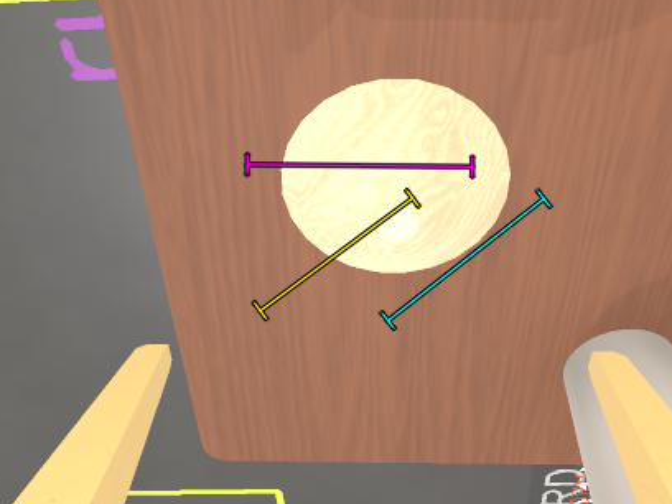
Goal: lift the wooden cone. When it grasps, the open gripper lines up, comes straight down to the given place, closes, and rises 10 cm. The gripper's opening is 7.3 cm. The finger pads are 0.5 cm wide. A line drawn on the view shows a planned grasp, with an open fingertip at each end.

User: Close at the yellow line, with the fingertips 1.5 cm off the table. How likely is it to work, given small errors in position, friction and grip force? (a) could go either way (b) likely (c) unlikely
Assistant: c
